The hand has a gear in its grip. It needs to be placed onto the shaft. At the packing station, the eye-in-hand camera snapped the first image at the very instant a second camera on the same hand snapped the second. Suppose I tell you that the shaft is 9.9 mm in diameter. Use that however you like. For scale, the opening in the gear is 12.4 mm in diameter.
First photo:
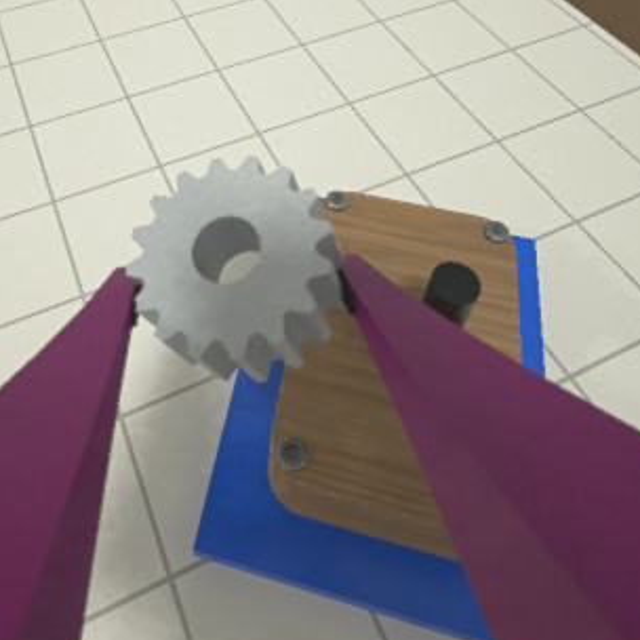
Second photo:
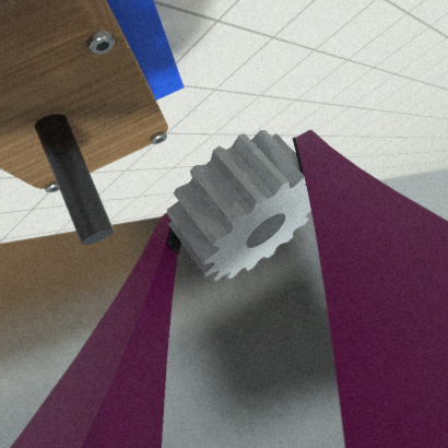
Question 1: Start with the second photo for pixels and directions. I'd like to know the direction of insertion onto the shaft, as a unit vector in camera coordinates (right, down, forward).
[-0.43, -0.88, 0.22]
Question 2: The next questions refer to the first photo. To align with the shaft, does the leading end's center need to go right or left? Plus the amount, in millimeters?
right, 38 mm
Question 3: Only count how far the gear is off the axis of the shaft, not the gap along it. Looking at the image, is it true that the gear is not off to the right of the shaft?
Yes
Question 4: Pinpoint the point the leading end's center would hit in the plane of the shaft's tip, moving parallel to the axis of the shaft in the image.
(248, 297)
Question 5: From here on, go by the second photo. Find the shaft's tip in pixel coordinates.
(97, 237)
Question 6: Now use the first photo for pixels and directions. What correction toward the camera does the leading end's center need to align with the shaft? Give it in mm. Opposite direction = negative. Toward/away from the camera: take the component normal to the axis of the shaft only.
-17
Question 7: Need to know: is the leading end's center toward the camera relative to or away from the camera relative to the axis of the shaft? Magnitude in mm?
toward, 17 mm
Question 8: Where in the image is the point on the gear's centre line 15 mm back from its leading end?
(228, 252)
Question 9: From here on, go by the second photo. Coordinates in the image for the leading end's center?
(227, 184)
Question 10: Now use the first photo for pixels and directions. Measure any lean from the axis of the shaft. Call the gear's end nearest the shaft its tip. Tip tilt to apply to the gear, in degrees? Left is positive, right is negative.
+10.9°
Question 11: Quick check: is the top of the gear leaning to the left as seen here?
Yes.
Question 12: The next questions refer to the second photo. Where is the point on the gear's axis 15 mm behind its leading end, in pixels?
(261, 225)
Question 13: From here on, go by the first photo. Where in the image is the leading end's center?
(249, 281)
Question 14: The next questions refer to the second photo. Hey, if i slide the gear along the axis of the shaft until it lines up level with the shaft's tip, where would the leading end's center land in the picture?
(218, 165)
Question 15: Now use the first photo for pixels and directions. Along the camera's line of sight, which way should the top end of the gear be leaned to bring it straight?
Away from the camera
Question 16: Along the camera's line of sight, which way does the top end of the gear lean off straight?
Toward the camera
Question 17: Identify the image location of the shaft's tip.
(455, 282)
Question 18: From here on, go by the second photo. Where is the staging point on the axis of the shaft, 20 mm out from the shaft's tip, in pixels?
(123, 301)
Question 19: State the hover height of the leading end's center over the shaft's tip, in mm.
6 mm
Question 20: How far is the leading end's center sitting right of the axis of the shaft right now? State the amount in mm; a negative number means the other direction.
38
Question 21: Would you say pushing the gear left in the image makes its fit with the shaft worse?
No
